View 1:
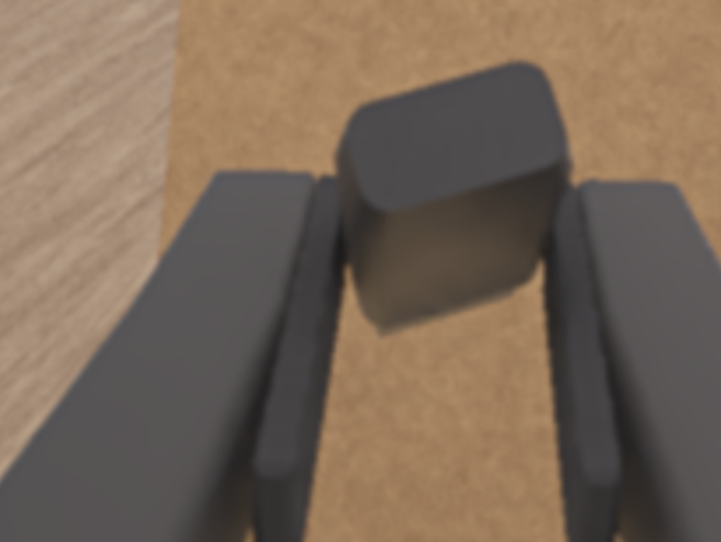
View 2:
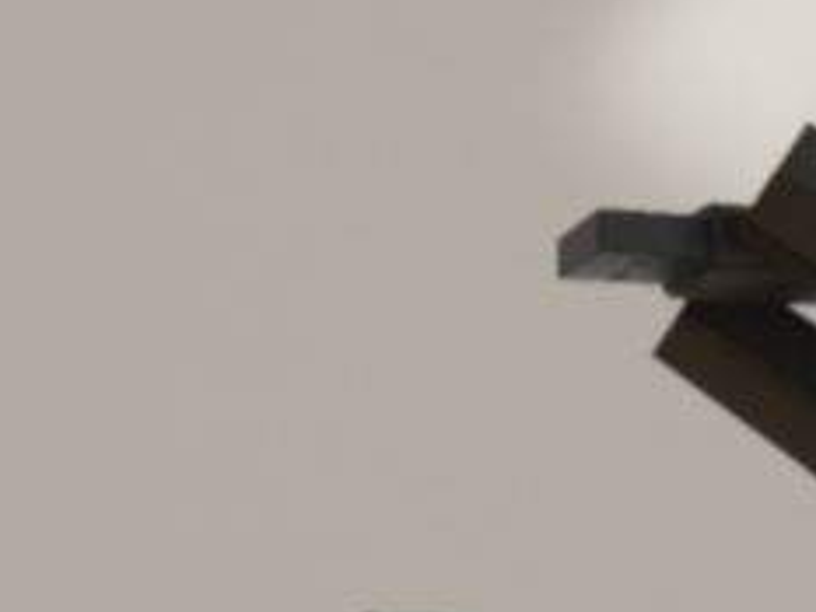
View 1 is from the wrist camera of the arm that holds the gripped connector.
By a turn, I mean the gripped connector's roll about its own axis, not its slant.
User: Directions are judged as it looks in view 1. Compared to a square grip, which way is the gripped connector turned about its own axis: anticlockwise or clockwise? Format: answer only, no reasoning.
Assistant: Anticlockwise

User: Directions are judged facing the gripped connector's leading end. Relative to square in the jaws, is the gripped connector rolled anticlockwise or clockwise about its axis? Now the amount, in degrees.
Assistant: Clockwise, 18.6 deg
